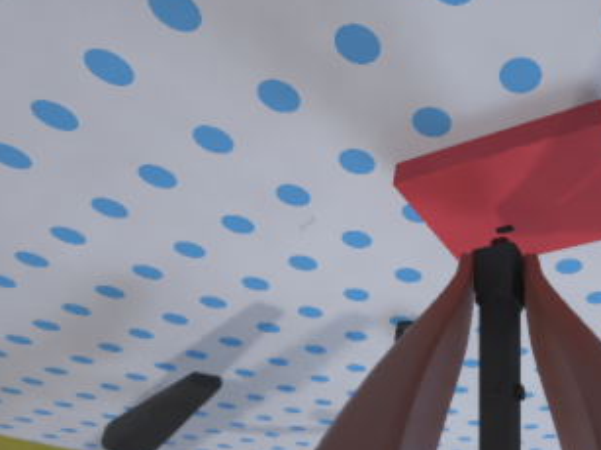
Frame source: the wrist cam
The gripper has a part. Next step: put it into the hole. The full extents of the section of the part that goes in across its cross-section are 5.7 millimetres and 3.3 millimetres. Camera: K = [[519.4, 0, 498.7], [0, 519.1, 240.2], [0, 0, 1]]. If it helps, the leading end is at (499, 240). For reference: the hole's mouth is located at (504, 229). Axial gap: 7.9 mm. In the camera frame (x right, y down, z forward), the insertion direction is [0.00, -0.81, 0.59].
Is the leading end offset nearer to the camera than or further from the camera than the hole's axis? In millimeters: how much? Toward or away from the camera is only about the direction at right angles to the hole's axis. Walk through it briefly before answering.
Leading end at (499, 240), hole at (504, 229)
Gap along the axis ≈ 7.9 mm
Pushed straight in, it lands at (499, 220)
Its miss has a component of 9.7 px nearer to the camera
Scale that way ≈ 1.97 px/mm
Offset = 9.7 / 1.97 = 4.9 mm
Answer: 4.9 mm nearer
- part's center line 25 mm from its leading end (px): (499, 314)
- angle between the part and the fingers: 39°
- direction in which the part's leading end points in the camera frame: [0.00, -0.81, 0.59]
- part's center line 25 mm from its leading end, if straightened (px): (499, 314)
